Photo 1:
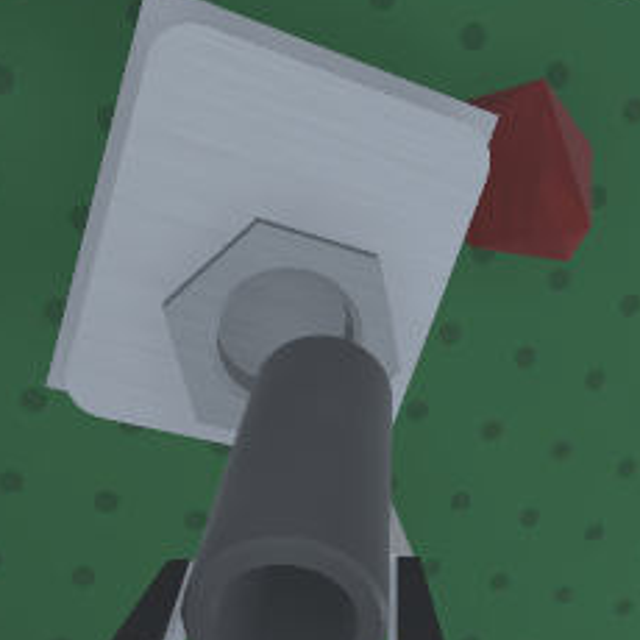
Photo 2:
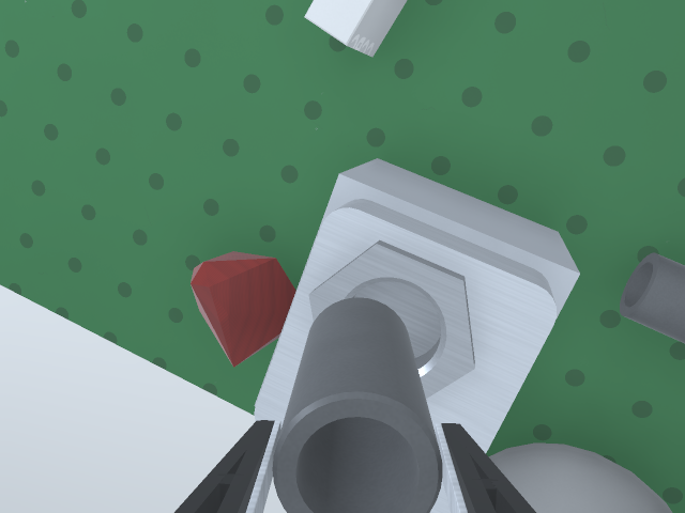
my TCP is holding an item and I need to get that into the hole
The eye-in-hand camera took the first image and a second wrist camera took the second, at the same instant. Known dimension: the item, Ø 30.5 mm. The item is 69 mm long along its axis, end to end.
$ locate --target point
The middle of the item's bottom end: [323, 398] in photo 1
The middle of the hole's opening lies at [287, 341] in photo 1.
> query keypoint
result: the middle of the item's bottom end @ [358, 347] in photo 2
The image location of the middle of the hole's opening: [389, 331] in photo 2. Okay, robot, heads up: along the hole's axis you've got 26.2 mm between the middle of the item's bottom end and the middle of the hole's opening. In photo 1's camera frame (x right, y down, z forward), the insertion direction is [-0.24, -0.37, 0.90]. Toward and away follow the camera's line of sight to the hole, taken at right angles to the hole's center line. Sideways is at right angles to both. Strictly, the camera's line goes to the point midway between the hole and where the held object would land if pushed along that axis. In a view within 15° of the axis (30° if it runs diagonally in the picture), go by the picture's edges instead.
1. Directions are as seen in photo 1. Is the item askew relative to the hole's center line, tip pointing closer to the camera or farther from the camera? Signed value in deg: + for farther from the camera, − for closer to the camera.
-1.2
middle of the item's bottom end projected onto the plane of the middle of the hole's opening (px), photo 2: [375, 318]

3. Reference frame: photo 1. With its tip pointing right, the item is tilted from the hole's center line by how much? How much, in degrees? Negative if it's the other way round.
12.9

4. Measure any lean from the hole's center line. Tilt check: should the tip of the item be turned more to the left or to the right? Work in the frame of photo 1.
left
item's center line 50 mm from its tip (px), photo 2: [357, 425]

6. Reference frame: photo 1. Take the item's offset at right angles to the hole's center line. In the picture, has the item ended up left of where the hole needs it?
No

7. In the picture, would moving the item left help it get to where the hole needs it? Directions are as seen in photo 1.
Yes

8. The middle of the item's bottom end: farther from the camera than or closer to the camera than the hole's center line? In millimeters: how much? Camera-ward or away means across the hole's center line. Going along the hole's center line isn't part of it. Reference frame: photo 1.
farther, 5.0 mm

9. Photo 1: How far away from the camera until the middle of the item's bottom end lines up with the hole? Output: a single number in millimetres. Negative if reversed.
-5.0
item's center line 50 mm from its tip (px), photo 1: [298, 540]
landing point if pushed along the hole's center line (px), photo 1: [309, 355]
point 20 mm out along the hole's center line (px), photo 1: [296, 372]
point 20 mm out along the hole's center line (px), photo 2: [378, 354]
